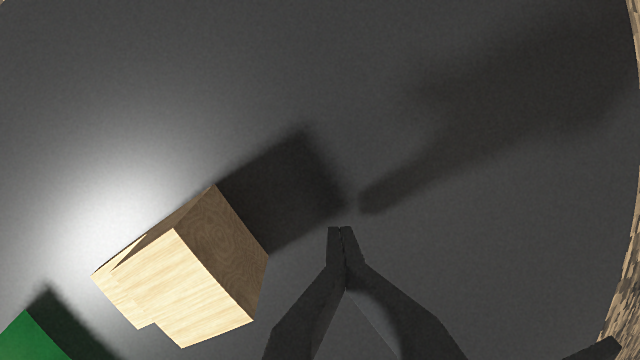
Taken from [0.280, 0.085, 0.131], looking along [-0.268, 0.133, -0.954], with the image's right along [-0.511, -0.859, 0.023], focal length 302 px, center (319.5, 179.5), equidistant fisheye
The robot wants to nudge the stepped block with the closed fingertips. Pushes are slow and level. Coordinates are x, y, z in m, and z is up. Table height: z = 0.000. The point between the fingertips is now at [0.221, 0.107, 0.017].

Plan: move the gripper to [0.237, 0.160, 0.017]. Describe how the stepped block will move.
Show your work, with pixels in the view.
The push goes from [339, 239] to [221, 263].
In the view, it goes mostly left.
The center of mass is at [178, 271].
The push's line passes through the center of mass.
Pushing left, through the center of mass, slides it with almost no turn.
Answer: It slides along with almost no turn.

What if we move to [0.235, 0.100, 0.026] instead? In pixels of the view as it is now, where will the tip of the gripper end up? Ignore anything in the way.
[337, 213]
